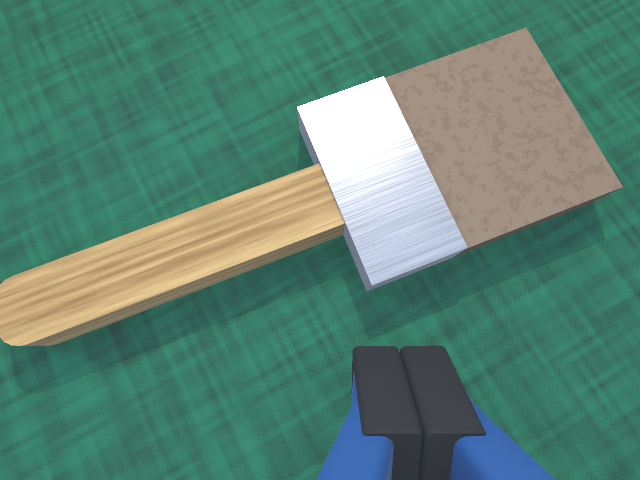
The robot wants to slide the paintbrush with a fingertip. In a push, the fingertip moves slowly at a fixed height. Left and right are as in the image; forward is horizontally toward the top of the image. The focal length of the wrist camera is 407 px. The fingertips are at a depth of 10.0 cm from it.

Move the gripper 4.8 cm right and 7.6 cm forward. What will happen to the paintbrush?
It slides, and turns counterclockwise by about 20° (seen from above).

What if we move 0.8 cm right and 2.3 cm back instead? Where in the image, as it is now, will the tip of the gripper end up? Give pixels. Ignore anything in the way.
(434, 478)

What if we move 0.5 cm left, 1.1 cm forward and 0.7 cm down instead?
(372, 332)

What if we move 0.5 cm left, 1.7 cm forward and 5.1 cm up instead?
(422, 282)
